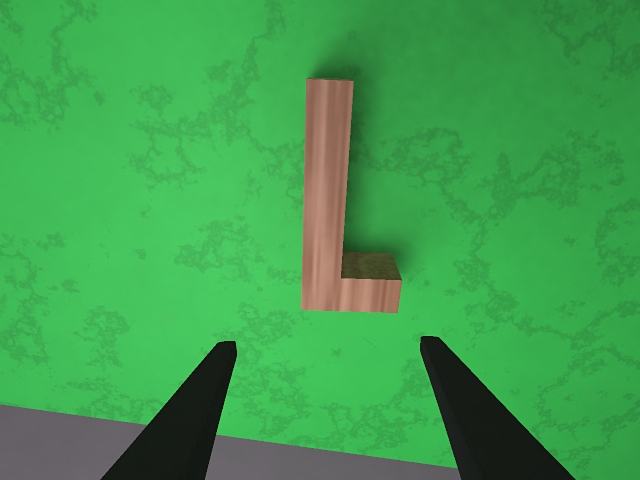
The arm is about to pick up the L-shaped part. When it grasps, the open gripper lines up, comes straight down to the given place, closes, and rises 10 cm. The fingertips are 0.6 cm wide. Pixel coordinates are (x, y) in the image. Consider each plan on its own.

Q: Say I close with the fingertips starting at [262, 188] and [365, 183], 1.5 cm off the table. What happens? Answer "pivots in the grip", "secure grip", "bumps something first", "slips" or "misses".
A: secure grip

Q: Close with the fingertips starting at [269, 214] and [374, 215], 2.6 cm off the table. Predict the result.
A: It's held firmly, and lifts cleanly.

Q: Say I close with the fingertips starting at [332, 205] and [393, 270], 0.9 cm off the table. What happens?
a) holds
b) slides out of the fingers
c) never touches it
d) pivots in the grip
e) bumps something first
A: e

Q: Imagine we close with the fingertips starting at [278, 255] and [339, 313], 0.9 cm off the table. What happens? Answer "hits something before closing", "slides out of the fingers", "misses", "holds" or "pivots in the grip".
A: slides out of the fingers

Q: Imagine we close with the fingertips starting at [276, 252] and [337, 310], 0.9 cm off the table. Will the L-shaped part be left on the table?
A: Yes.

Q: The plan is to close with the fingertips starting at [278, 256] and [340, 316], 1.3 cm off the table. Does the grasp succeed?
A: No.

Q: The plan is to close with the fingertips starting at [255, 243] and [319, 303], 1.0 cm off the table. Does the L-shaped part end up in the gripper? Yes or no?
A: No

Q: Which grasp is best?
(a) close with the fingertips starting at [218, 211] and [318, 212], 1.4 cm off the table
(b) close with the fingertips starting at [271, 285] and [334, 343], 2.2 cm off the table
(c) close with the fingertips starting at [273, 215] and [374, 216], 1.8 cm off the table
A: (c)

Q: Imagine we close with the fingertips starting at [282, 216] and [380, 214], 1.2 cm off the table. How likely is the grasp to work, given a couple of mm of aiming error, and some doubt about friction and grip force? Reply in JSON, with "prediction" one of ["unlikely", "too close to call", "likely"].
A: {"prediction": "likely"}

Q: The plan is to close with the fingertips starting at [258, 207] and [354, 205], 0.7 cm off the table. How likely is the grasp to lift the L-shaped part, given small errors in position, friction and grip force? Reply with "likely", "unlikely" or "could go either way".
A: likely
